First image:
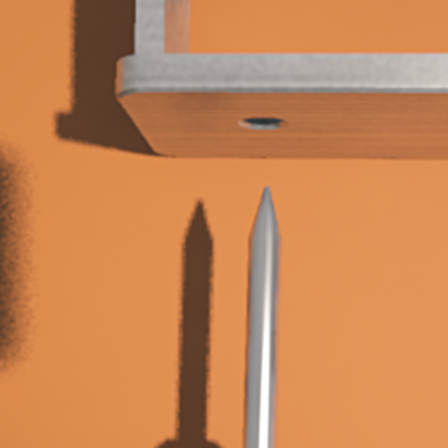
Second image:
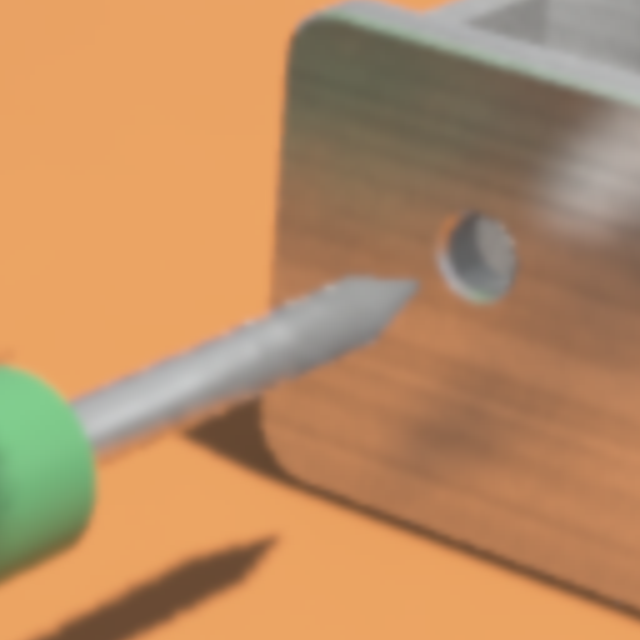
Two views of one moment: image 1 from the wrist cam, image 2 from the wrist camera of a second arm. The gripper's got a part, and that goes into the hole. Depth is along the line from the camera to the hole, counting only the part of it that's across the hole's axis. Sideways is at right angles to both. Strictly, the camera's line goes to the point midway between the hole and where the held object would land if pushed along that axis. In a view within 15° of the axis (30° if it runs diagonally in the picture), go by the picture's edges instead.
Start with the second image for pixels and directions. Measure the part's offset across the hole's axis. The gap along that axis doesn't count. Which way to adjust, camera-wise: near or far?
Far.

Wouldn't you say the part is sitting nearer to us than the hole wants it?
Yes

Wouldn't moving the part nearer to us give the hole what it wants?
No
